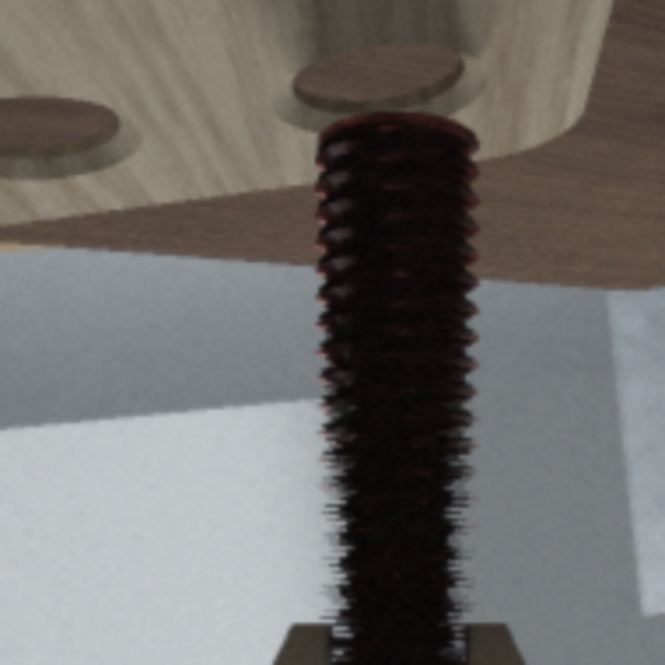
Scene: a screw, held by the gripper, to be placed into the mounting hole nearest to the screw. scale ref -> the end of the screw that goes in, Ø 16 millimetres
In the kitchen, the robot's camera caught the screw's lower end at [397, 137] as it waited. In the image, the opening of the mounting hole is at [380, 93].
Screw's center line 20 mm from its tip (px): [397, 353]
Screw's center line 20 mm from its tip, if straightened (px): [422, 350]
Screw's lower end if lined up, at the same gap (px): [384, 133]
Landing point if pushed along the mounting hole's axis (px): [392, 98]
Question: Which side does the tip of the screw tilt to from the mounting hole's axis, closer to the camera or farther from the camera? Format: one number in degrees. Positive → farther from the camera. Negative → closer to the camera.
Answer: -2
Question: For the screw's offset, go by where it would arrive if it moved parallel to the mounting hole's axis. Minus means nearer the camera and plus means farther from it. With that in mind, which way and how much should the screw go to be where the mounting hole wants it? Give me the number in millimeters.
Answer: -1.5 mm
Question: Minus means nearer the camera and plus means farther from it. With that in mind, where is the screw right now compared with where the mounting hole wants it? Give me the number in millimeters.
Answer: +1.5 mm
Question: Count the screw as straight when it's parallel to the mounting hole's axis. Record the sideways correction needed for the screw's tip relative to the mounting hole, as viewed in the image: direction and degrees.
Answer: Left, 7°
